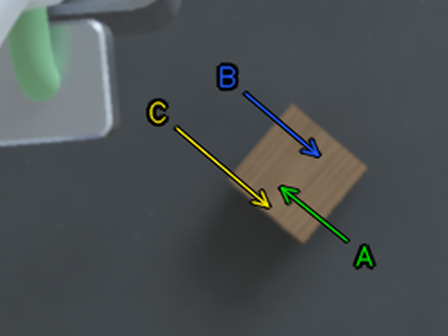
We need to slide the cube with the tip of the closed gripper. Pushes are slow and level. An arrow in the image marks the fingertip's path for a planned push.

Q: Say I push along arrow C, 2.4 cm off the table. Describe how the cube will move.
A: It slides, and turns counterclockwise by about 40° (seen from above).
